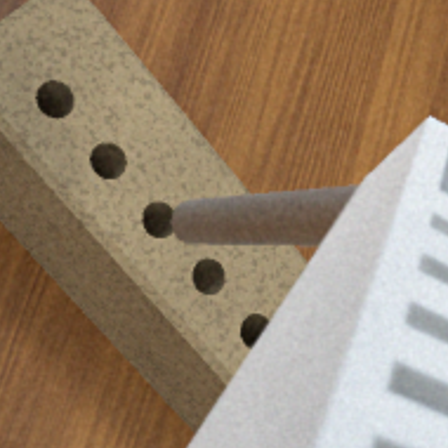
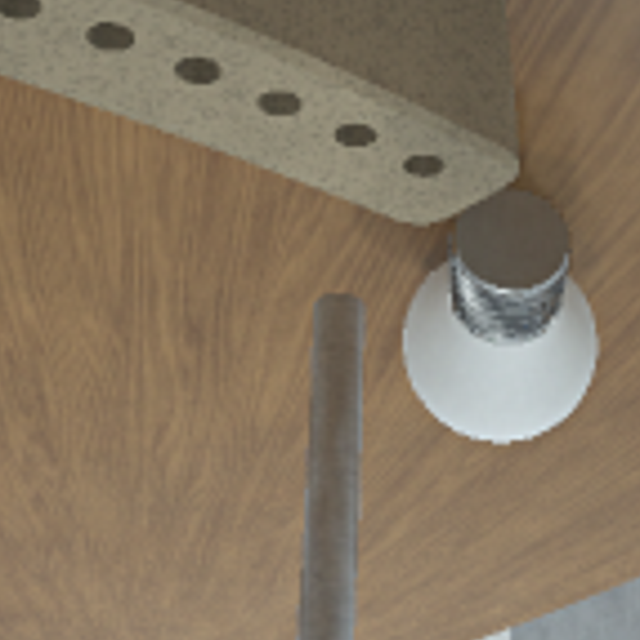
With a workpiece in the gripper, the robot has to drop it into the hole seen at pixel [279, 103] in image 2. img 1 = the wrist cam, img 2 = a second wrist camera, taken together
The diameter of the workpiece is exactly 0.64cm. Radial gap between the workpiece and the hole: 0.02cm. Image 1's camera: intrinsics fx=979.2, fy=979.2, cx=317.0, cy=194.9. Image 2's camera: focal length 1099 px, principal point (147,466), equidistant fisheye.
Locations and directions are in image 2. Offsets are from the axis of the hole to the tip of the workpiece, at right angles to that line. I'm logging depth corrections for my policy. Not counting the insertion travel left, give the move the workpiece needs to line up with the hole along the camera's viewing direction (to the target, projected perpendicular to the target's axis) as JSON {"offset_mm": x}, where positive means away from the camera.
{"offset_mm": 7.9}
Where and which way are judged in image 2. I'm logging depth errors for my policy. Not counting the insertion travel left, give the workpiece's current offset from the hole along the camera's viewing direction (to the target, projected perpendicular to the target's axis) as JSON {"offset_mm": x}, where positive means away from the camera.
{"offset_mm": -7.9}
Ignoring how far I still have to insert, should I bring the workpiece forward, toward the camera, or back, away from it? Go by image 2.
I should bring it back.
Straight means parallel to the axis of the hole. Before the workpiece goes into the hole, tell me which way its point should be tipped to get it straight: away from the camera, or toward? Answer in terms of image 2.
Toward
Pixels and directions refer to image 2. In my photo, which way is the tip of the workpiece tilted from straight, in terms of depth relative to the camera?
Away from the camera
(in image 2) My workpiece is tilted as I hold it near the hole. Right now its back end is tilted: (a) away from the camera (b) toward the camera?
b
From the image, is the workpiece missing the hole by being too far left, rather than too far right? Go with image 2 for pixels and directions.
No
